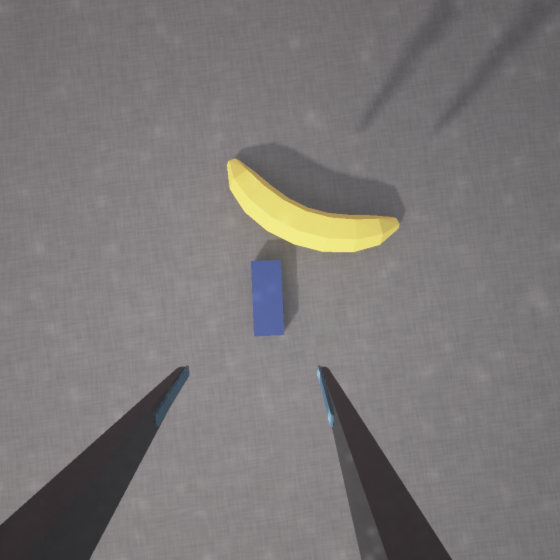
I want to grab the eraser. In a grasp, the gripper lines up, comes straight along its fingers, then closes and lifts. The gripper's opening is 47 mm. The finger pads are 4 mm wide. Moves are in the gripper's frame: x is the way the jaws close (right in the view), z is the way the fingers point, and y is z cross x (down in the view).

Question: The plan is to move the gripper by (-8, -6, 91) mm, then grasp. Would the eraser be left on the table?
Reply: No

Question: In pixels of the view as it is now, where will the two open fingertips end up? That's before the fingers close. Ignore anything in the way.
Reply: (222, 290) and (287, 290)

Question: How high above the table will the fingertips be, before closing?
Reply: 4 mm

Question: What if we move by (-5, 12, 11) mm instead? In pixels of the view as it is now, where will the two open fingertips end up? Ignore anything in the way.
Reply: (189, 381) and (301, 382)

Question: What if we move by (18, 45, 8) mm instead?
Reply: (244, 452) and (352, 452)

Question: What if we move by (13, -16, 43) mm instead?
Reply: (241, 295) and (331, 295)

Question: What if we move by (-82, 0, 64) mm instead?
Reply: (93, 311) and (169, 311)

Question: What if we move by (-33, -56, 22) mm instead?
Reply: (116, 214) and (232, 214)

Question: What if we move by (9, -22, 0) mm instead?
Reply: (210, 313) and (346, 313)

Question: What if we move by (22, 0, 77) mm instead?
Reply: (263, 304) and (334, 304)

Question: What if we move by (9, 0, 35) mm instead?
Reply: (232, 330) and (325, 330)
